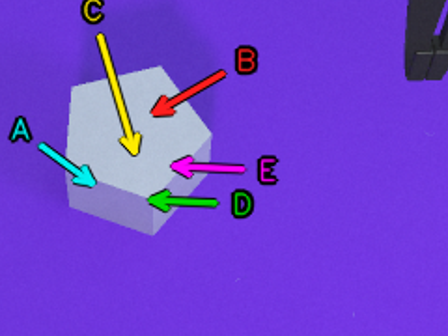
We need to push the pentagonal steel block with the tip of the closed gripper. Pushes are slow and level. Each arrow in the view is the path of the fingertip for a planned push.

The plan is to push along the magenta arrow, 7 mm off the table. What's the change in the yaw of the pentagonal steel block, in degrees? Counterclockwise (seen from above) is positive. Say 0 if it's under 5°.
0
